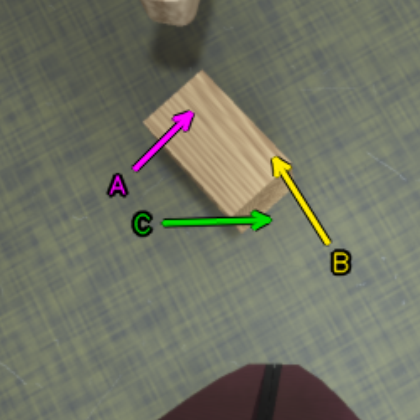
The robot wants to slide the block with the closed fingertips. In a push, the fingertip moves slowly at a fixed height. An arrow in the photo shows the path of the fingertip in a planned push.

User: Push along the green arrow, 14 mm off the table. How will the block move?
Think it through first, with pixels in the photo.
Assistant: The push goes from [164, 223] to [267, 219].
In the photo, it goes mostly right.
The center of mass is at [223, 156].
The push's line passes below the center of mass.
Pushing right, below the center of mass, turns it counterclockwise.
Answer: It slides, and turns counterclockwise by about 25° (seen from above).
